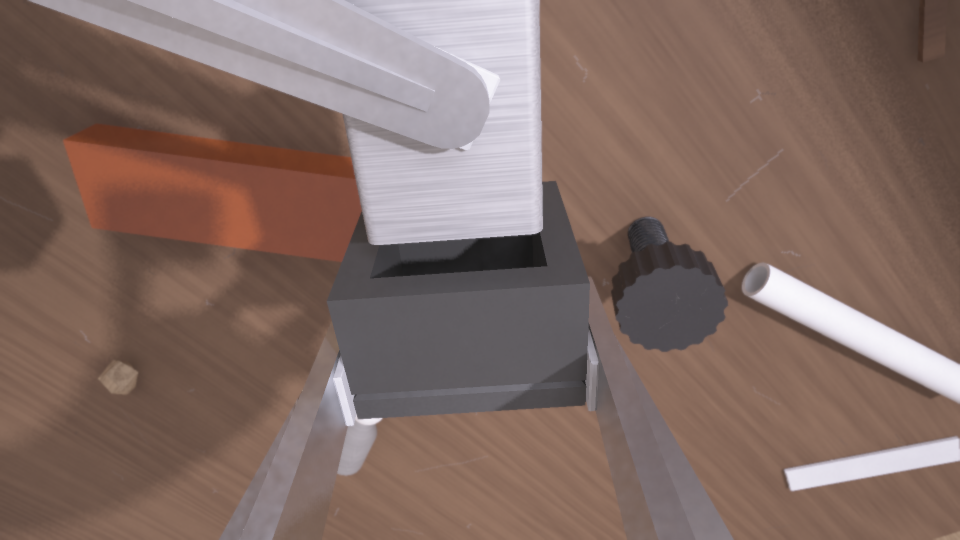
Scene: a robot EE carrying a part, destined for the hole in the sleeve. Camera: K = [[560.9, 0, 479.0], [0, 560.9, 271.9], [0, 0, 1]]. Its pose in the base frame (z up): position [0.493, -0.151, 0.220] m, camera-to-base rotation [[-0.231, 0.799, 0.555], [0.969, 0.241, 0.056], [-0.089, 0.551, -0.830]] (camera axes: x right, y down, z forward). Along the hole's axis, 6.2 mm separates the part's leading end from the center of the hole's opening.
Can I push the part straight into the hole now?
Yes. It's lined up and straight, so guide it straight in.
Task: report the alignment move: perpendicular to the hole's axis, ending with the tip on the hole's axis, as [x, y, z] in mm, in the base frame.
[0.0, 0.0, 0.0]
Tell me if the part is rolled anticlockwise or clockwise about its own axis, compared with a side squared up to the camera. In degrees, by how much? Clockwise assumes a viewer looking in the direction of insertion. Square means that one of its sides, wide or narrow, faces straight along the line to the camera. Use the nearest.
clockwise, 4°
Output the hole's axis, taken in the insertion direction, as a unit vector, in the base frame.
[0.95, 0.31, 0.03]
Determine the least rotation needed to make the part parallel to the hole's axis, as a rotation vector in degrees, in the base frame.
[0, 0, 0]
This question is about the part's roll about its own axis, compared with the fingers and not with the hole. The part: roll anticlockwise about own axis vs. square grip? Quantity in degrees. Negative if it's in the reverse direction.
0
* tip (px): [456, 202]
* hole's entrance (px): [459, 231]
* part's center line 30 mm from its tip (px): [439, 33]
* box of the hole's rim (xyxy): [369, 193, 547, 278]
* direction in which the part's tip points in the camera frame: [0.07, 0.85, 0.52]
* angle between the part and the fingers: 62°
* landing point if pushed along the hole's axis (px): [459, 231]
